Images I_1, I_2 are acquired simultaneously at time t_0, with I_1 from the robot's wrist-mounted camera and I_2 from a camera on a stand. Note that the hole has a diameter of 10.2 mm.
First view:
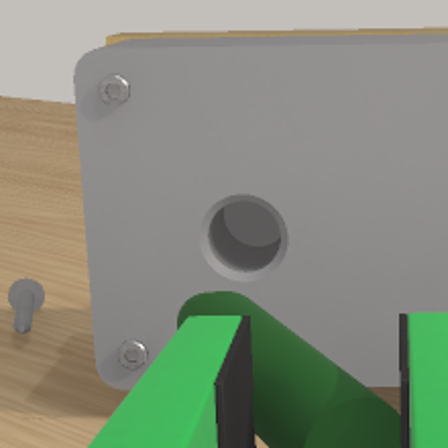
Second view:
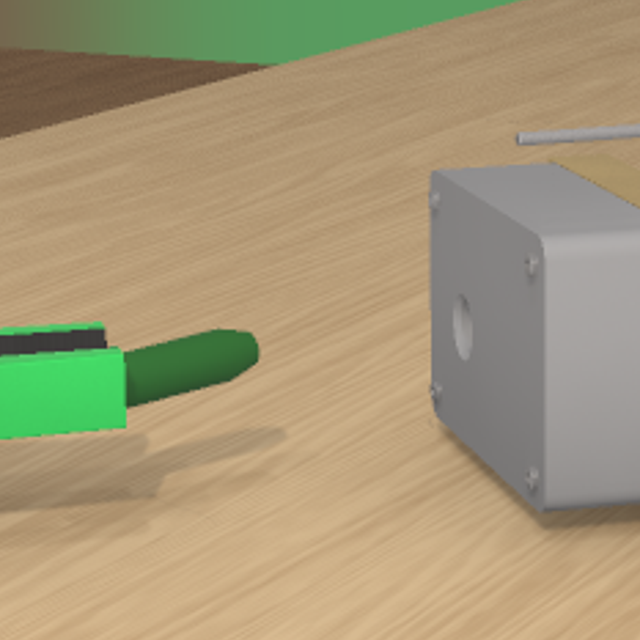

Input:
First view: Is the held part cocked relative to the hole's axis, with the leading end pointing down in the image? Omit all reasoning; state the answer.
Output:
No

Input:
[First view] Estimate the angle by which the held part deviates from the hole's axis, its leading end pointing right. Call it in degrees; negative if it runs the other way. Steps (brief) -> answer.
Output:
Leading end at (204, 320)
30 mm back along its center line: (306, 408)
If it were straight, that would be at (158, 408)
The difference has a component of 143.6 px right
At about 11.18 px/mm, that's 143.6 / 11.18 = 12.8 mm
Its rear end leans asin(12.8 / 30) = 25° that way, so its leading end points left
Answer: -25
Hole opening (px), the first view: (243, 238)
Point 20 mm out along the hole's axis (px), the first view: (226, 270)
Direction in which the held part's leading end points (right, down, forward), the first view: [-0.43, -0.27, 0.86]
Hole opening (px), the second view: (462, 326)
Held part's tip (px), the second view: (248, 348)
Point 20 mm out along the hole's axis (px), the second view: (357, 334)
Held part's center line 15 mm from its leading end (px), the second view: (181, 365)
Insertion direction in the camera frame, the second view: [0.97, -0.06, 0.24]
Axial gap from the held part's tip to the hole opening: 40.2 mm
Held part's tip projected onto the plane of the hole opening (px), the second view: (463, 332)
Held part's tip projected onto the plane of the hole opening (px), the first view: (244, 245)
